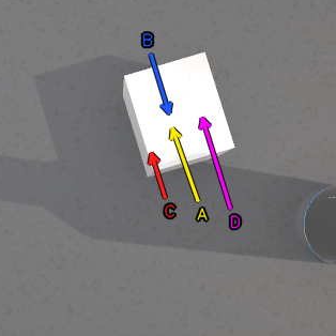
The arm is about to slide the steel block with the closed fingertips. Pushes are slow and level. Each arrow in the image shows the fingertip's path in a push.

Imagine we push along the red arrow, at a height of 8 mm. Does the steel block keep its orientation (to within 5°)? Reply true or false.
false
